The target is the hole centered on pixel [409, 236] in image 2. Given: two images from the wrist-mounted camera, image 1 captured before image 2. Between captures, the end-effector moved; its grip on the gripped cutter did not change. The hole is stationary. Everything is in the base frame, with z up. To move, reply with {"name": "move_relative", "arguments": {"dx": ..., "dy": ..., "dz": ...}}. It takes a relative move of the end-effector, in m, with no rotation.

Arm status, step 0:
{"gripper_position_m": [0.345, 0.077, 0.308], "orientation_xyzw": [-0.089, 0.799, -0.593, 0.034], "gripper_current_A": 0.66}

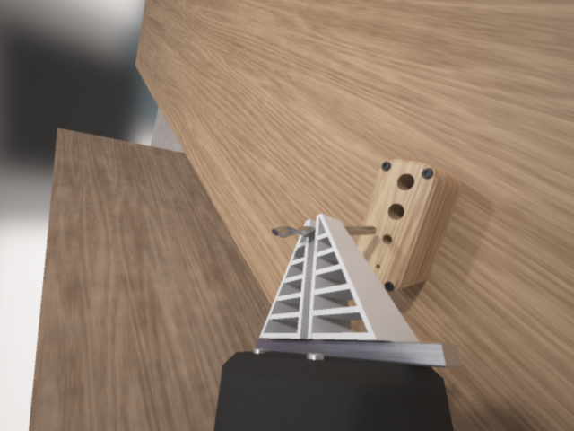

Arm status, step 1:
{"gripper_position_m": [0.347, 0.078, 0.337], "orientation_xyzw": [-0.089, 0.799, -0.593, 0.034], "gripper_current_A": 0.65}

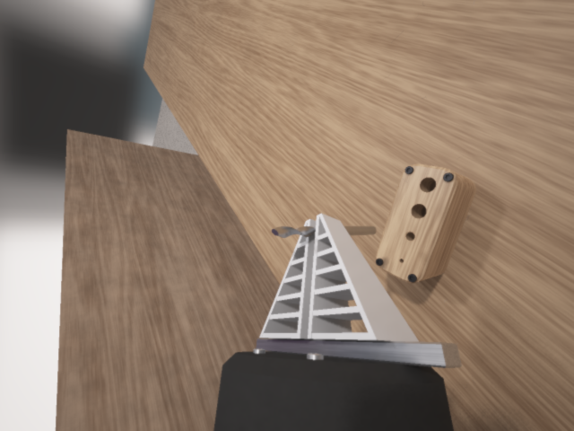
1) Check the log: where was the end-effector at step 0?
[0.345, 0.077, 0.308]
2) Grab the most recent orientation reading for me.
[-0.089, 0.799, -0.593, 0.034]
